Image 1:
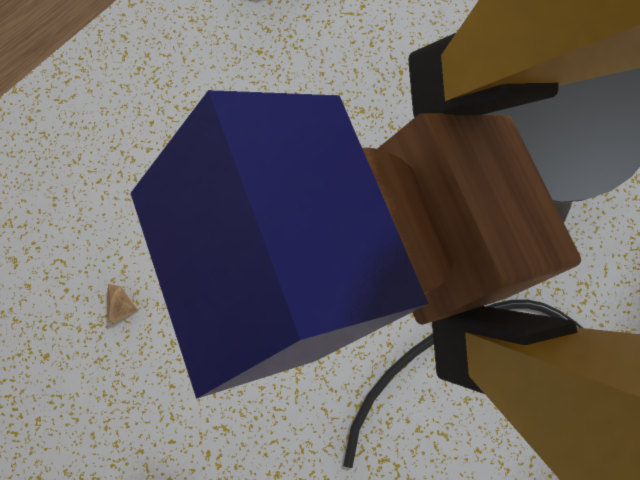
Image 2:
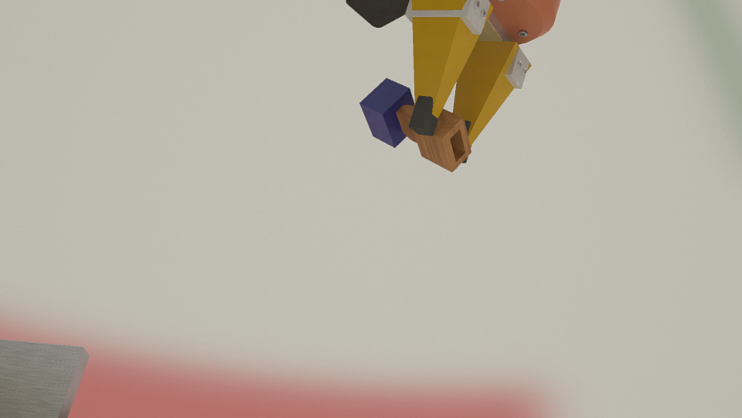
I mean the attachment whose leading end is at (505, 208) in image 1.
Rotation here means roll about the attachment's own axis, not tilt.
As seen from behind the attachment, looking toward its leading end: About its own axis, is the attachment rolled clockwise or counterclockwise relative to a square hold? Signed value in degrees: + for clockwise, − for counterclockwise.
-24
